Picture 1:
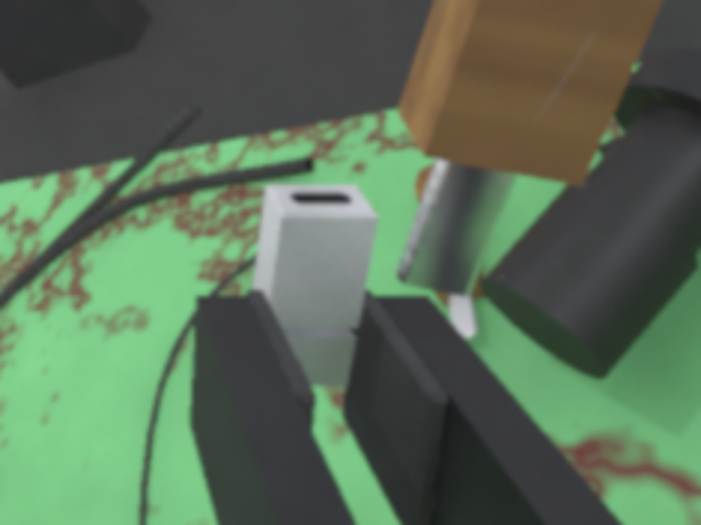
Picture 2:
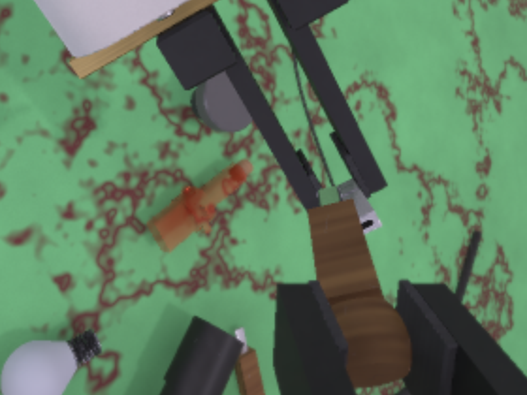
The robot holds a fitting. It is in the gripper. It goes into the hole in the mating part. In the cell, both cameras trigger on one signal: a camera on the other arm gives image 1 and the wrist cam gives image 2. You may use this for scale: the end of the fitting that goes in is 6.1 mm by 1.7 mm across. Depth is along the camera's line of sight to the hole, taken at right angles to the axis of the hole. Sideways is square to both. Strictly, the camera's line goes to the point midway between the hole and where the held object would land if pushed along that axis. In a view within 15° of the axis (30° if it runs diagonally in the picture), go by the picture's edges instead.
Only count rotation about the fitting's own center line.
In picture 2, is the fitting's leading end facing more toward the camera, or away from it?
away
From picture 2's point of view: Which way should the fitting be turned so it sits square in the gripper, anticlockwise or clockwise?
clockwise
